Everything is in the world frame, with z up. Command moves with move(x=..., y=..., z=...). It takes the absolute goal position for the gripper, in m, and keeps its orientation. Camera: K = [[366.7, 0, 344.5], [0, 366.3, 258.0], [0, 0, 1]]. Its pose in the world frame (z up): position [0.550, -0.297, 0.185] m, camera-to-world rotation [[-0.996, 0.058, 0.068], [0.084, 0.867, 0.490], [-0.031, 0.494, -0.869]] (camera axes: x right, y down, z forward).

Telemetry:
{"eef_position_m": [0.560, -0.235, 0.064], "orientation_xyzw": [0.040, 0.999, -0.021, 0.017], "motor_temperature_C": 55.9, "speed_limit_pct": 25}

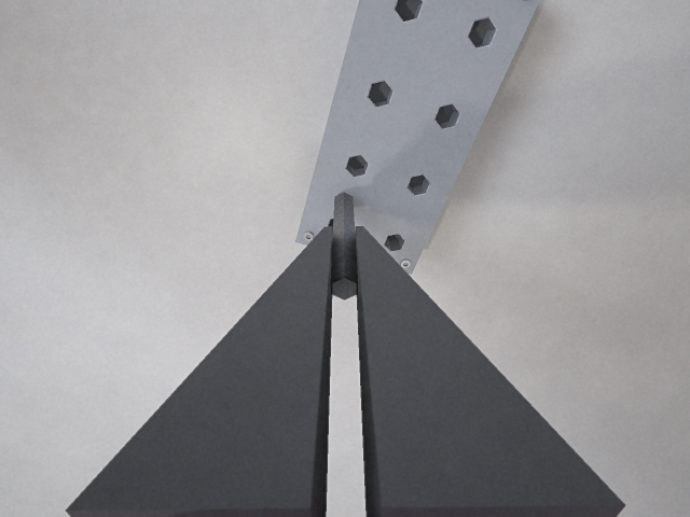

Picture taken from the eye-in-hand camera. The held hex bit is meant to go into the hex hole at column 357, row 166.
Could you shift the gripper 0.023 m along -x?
move(x=0.537, y=-0.235, z=0.064)

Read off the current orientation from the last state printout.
[0.040, 0.999, -0.021, 0.017]

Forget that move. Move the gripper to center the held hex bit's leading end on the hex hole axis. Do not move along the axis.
move(x=0.553, y=-0.250, z=0.064)
